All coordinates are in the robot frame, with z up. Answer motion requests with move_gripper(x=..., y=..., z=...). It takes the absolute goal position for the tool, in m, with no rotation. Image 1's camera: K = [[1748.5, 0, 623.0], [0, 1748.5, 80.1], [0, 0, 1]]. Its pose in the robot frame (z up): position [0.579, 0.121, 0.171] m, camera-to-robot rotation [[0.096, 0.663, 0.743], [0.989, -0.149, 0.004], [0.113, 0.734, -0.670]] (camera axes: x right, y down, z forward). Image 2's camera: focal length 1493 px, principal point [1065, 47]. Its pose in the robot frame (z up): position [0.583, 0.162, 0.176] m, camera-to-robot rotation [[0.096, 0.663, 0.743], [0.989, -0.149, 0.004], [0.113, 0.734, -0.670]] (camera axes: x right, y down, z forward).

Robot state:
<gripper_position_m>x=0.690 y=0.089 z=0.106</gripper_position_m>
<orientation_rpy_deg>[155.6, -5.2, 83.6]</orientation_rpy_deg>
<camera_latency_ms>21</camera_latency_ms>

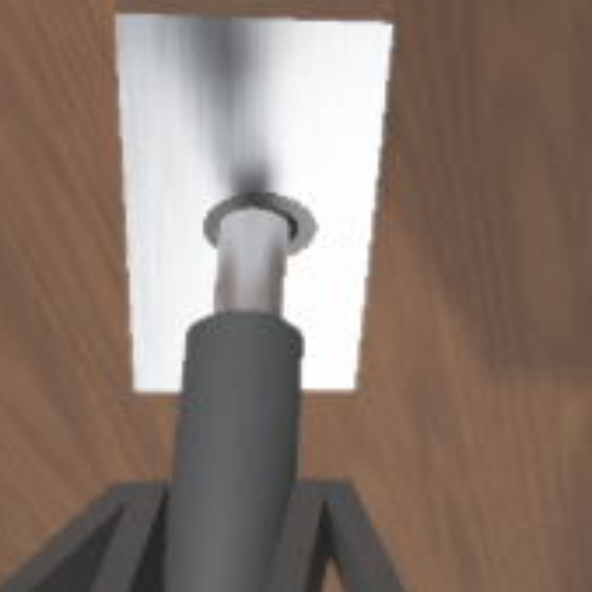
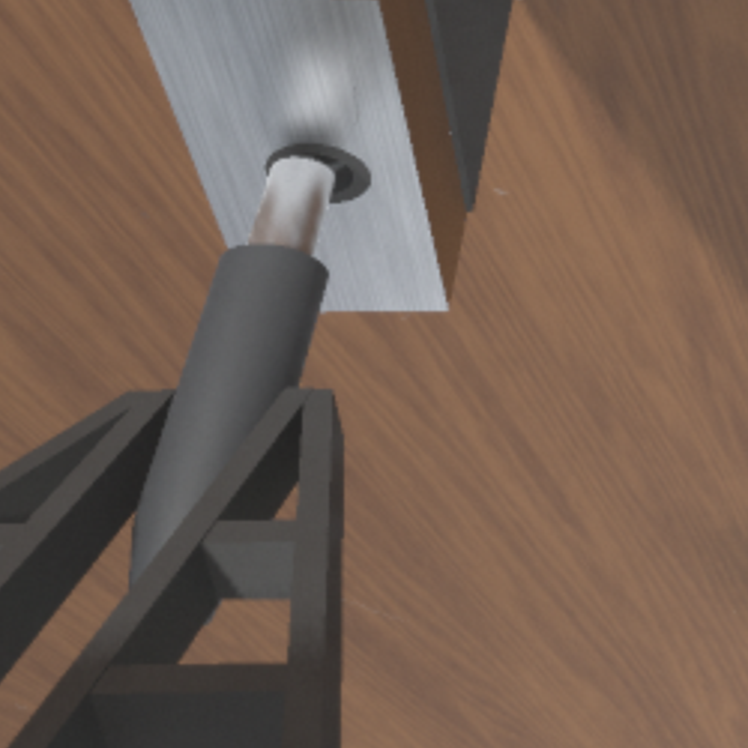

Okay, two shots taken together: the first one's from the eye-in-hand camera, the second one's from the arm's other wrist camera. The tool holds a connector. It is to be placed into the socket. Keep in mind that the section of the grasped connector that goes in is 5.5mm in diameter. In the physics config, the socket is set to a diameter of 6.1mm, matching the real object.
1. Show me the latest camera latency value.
21 ms

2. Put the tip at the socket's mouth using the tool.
move_gripper(x=0.693, y=0.089, z=0.105)

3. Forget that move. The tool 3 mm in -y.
move_gripper(x=0.690, y=0.086, z=0.106)
